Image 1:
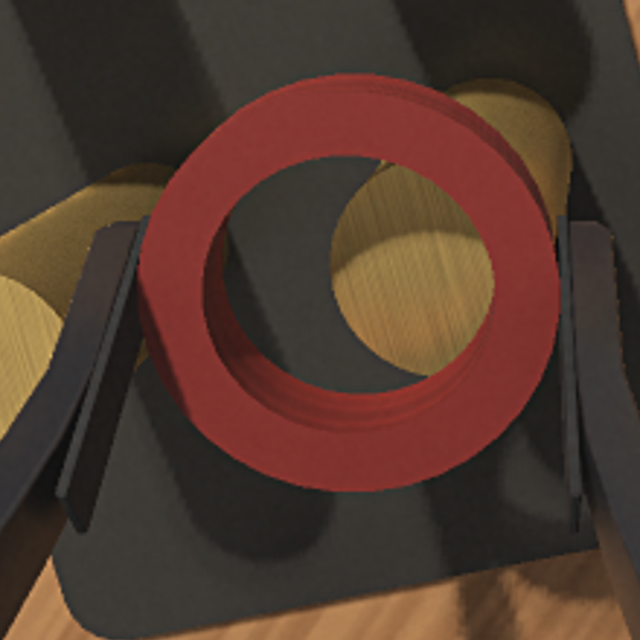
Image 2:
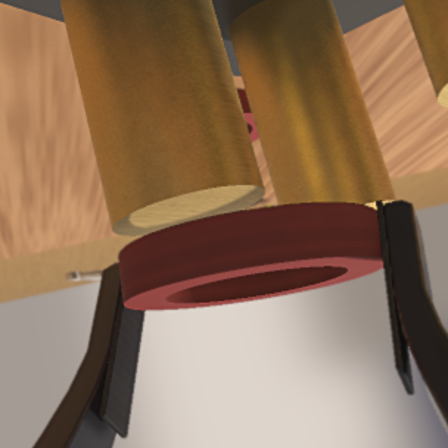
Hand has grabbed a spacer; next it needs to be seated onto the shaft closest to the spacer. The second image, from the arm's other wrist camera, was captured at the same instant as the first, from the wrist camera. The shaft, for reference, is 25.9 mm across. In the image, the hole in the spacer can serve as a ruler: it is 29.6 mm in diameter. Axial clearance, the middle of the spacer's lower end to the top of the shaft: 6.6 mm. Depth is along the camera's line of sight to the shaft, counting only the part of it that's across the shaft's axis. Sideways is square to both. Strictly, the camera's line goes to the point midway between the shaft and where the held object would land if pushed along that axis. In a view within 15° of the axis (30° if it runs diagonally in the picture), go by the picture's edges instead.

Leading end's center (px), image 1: (359, 266)
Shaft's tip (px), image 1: (442, 268)
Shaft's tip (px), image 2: (189, 212)
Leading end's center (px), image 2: (248, 236)
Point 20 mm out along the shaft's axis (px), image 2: (220, 331)
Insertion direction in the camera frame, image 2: [-0.26, -0.93, 0.26]
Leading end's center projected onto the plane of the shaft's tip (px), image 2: (238, 198)
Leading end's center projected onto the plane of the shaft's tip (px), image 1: (372, 246)
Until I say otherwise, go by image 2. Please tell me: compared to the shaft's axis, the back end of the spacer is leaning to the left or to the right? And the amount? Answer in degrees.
Left, 6°
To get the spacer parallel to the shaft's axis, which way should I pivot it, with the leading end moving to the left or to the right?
Left
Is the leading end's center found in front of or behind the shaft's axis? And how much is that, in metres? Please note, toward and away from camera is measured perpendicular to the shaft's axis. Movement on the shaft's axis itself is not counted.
In front, 0.0002 m
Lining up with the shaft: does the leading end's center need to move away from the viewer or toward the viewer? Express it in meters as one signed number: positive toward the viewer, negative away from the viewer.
-0.0002
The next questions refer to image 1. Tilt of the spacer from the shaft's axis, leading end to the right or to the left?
Left
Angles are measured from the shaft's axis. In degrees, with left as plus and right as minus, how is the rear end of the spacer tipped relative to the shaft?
-6°
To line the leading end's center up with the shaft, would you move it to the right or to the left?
Right
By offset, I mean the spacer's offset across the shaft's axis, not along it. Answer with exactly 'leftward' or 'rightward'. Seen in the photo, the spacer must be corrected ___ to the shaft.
rightward
